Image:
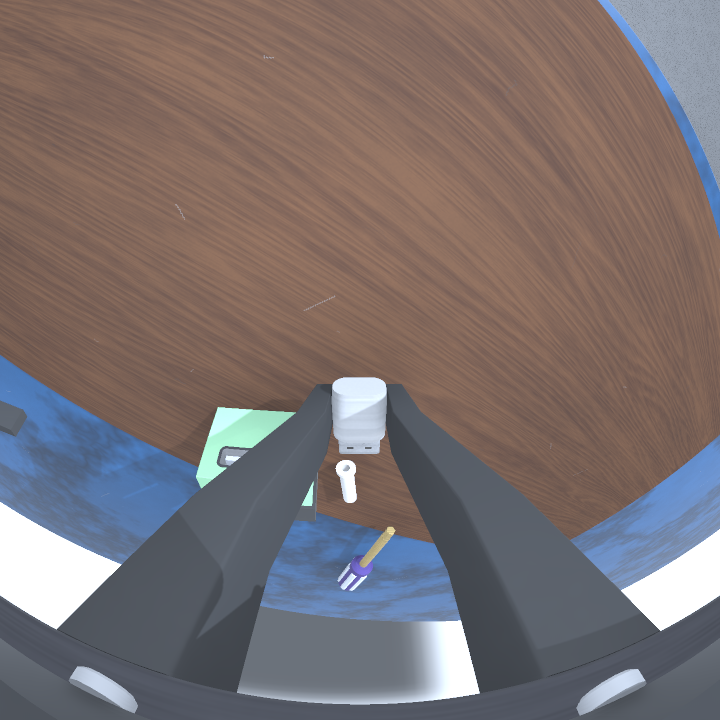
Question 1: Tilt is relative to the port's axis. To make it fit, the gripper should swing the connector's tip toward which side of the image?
Left
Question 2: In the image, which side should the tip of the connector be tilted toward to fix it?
Left
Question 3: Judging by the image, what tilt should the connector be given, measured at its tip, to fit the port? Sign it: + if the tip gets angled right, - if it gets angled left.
-4°
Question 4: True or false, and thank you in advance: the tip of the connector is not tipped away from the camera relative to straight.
True
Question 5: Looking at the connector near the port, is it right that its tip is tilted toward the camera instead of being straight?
Yes
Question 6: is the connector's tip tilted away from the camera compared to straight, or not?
no
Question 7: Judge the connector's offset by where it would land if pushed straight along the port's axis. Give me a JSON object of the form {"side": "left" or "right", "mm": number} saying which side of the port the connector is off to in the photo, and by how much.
{"side": "right", "mm": 44.6}
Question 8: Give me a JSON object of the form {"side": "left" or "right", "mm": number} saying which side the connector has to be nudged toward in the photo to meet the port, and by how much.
{"side": "left", "mm": 44.6}
